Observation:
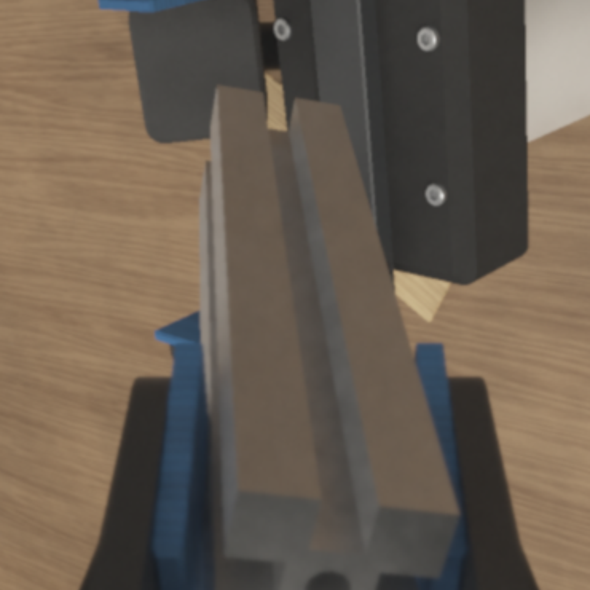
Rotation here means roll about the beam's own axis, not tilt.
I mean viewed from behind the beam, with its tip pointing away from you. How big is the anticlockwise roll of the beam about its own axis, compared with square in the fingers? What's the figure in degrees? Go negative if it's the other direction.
-11.0
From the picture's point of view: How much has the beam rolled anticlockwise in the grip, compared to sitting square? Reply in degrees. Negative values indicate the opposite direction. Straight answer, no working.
-11.0
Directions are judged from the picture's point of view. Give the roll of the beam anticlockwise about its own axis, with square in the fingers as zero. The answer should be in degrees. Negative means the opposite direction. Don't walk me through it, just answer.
-11.0
